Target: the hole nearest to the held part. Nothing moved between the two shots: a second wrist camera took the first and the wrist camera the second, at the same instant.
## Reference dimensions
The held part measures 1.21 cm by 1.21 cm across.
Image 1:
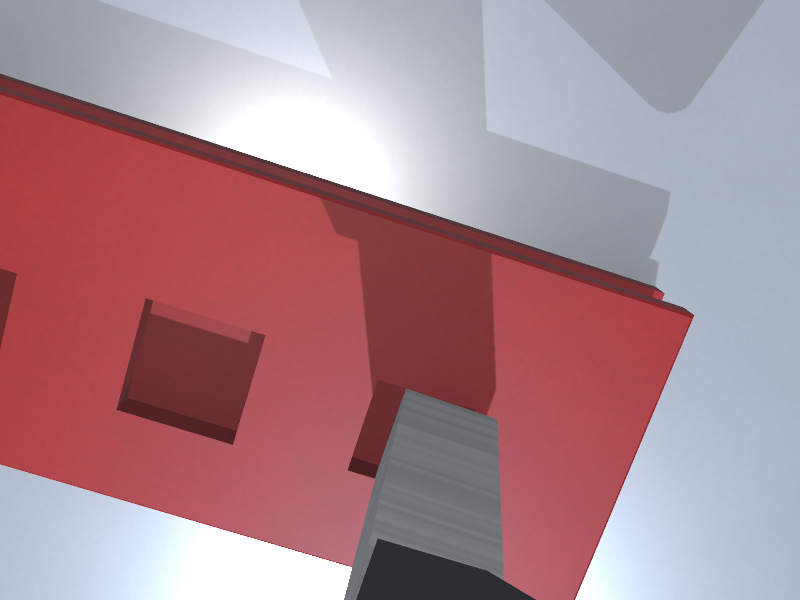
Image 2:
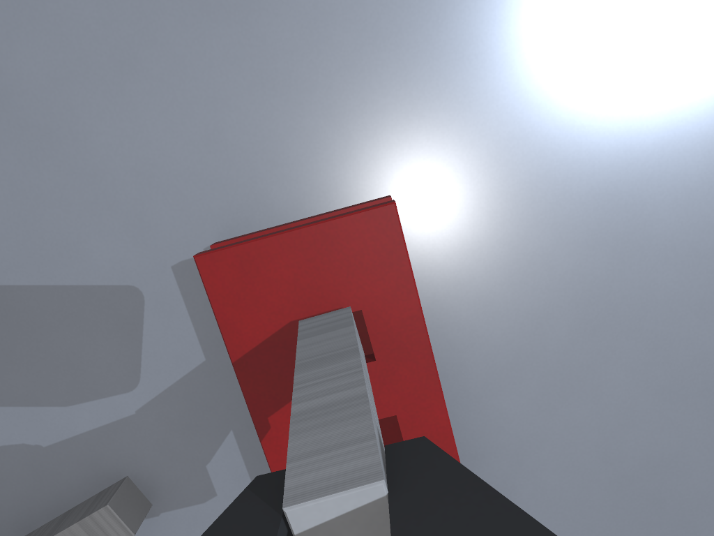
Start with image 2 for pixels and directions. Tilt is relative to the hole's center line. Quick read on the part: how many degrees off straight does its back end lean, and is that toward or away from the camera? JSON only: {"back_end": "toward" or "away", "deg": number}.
{"back_end": "away", "deg": 3}

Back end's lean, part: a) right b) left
a

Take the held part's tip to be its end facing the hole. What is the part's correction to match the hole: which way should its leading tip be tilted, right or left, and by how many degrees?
Right, 5 degrees

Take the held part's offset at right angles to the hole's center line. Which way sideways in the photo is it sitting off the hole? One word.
left

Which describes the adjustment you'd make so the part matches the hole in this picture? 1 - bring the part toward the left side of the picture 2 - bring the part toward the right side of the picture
2

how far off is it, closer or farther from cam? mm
closer, 2.2 mm
